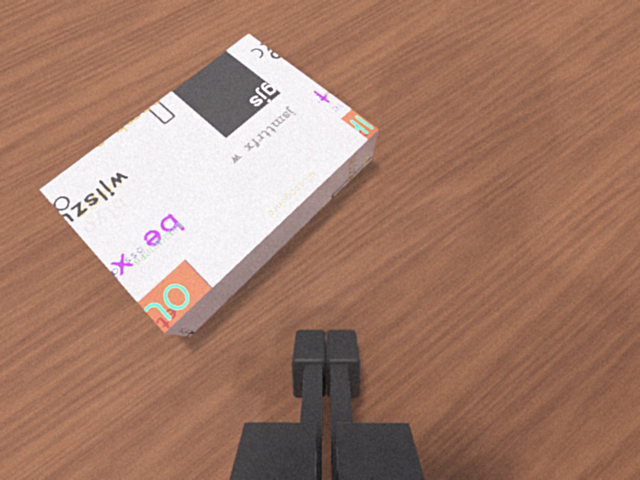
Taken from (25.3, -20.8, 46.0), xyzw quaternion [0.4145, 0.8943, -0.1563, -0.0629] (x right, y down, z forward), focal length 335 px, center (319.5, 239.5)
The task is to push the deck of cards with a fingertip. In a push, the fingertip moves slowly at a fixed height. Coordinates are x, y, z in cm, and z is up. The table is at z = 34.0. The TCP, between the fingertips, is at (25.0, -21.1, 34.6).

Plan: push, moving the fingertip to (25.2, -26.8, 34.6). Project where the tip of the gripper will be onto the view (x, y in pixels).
(201, 243)

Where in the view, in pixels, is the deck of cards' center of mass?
(221, 173)

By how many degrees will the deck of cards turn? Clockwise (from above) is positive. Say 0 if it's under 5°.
23

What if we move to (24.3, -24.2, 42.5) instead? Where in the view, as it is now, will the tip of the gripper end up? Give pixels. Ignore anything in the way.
(177, 120)
